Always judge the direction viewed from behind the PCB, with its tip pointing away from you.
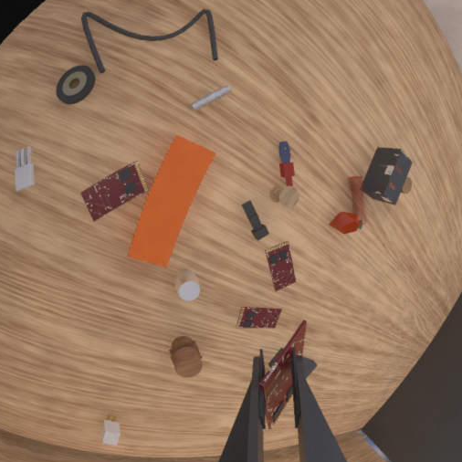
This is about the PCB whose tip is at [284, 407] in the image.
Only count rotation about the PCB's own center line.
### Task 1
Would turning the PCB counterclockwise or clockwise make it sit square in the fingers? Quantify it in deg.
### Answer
counterclockwise, 32.0 deg

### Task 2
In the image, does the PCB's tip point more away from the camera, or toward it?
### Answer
away
